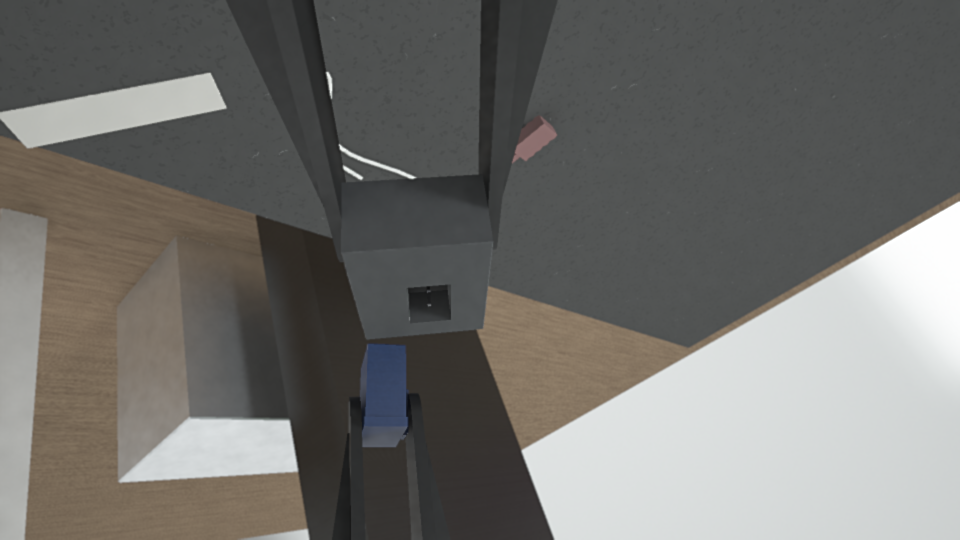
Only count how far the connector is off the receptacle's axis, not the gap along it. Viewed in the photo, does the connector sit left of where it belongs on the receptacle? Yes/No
Yes
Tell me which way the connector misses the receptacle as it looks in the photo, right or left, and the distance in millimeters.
Left, 11 millimeters
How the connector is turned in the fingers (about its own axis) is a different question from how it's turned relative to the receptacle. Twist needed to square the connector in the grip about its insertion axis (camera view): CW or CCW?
CCW
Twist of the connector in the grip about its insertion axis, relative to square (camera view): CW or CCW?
CW
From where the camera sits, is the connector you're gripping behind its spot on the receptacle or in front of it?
Behind
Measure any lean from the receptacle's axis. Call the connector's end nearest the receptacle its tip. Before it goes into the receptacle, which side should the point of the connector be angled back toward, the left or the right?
It should be angled back toward the left.
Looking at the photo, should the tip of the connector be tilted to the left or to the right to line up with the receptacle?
To the left.
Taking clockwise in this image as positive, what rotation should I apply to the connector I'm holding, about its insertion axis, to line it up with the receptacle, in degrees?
-13°
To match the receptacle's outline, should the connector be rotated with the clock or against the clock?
against
